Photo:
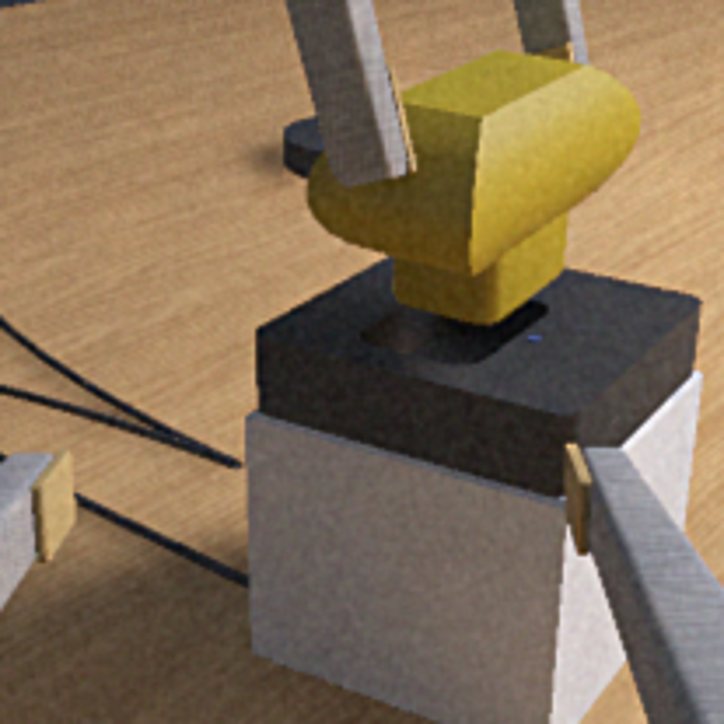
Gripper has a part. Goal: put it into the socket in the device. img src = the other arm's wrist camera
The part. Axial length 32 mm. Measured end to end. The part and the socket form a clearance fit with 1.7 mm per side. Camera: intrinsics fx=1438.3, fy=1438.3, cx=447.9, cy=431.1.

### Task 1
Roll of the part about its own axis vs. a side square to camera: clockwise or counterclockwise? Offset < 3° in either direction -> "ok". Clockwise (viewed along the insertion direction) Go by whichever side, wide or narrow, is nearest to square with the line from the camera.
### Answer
clockwise
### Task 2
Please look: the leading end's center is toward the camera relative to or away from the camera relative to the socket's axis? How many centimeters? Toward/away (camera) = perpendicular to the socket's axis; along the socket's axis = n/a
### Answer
toward, 0.2 cm
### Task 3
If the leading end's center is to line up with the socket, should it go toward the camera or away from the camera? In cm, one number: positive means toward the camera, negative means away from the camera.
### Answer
-0.2
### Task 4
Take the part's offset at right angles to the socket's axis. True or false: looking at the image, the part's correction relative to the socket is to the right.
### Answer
False
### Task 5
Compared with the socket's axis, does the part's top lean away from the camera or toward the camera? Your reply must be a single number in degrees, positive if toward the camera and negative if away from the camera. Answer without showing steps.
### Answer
2
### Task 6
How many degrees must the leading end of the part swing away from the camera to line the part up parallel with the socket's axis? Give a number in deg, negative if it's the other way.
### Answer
-2
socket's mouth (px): (457, 321)
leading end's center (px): (480, 285)
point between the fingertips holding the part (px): (484, 153)
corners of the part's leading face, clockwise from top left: (389, 301), (471, 247), (565, 269), (490, 327)
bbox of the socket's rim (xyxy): [348, 280, 559, 370]
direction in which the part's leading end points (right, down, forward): [-0.04, 0.88, 0.48]
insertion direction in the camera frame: [-0.03, 0.89, 0.45]
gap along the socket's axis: 0.7 cm
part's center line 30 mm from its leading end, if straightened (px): (489, 91)
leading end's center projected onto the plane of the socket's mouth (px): (478, 327)
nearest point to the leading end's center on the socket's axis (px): (459, 279)
